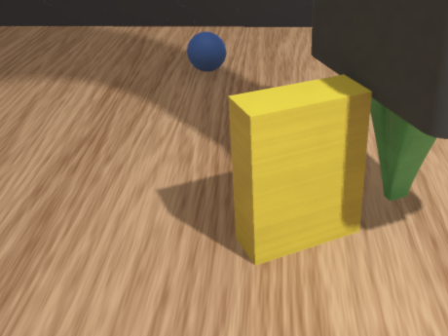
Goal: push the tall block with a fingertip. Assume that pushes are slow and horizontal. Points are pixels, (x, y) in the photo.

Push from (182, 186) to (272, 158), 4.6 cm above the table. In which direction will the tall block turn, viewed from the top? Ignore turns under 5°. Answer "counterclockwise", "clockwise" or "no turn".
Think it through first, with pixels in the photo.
In the photo, it goes mostly right.
The center of mass is at (299, 169). Projected to the push's height, it's at (300, 149).
The push's line passes through the center of mass.
Pushing right, through the center of mass, slides it with almost no turn.
Answer: no turn
